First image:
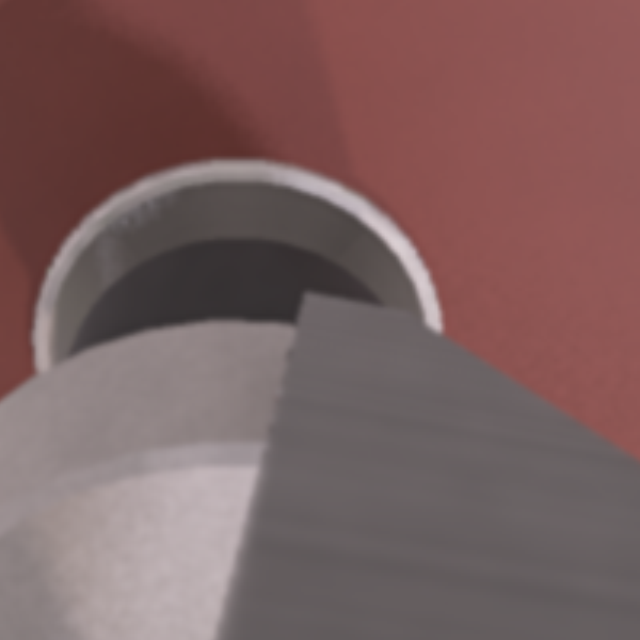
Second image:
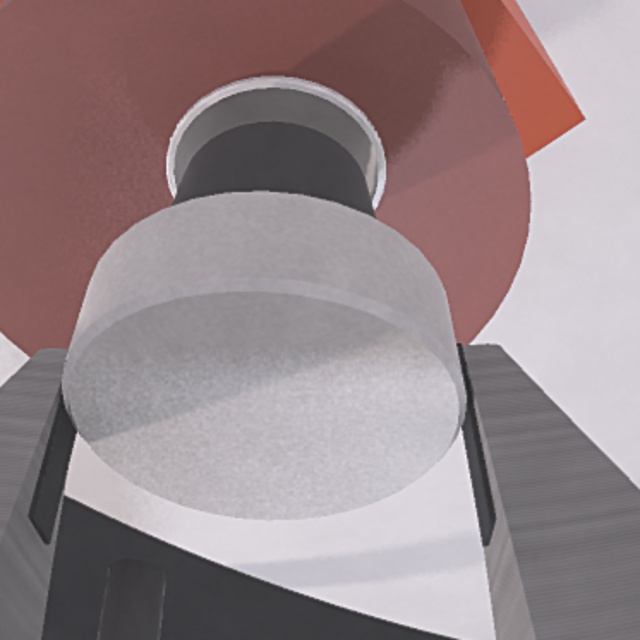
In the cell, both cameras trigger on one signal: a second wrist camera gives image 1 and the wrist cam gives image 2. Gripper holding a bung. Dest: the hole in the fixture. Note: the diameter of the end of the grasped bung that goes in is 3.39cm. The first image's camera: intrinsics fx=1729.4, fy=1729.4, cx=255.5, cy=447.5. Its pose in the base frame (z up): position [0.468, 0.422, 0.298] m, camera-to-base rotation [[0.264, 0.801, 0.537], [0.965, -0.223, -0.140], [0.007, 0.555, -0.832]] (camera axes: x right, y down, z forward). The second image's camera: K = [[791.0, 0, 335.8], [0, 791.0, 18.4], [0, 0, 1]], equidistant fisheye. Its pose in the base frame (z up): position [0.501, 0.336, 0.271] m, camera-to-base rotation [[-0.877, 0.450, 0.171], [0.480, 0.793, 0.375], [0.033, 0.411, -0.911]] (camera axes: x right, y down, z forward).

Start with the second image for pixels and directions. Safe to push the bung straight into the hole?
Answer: Yes. It's lined up and straight, so push it straight in.
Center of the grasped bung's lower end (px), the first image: [238, 392]
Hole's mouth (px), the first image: [238, 354]
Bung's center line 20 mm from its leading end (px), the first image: [238, 530]
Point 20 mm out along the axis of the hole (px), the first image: [238, 481]
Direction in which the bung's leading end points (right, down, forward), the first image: [-0.01, -0.56, 0.83]
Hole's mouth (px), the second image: [275, 177]
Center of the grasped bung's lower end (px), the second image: [274, 201]
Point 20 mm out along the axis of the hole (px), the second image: [271, 256]
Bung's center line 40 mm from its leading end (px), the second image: [263, 399]
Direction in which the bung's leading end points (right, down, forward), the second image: [-0.03, -0.41, 0.91]
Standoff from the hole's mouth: 6.5 mm
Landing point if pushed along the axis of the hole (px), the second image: [275, 177]
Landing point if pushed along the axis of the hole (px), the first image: [238, 354]
